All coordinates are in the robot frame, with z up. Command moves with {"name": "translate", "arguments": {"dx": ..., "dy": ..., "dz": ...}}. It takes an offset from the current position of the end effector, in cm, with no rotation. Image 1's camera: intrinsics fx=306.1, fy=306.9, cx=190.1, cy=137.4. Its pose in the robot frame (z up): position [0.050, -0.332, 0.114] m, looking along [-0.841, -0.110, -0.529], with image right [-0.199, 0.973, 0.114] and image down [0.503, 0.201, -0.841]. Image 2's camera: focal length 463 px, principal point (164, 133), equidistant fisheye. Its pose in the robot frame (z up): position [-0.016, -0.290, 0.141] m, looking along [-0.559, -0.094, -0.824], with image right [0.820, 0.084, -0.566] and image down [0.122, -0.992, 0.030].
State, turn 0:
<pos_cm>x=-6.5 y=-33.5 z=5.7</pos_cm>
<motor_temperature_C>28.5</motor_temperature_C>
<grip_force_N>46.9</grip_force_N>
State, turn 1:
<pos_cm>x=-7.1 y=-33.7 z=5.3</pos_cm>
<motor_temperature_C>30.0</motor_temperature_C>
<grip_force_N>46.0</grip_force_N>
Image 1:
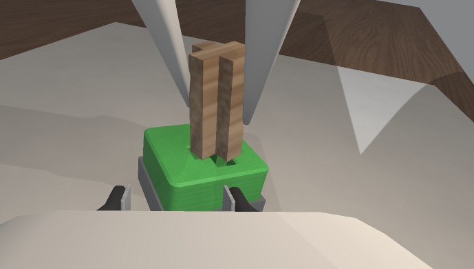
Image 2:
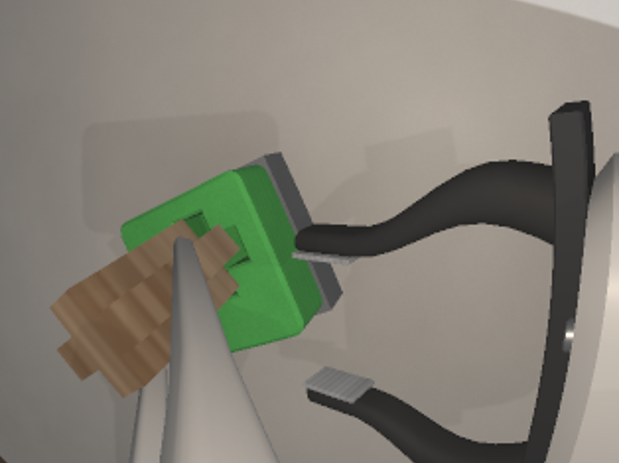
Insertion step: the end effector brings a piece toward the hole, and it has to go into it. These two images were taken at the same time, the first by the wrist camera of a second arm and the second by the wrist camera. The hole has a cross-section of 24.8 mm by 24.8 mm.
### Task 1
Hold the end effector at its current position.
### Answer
{"name": "translate", "arguments": {"dx": 0.0, "dy": 0.0, "dz": 0.0}}
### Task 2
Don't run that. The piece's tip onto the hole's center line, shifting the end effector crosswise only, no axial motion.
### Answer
{"name": "translate", "arguments": {"dx": 0.0, "dy": 0.0, "dz": 0.0}}
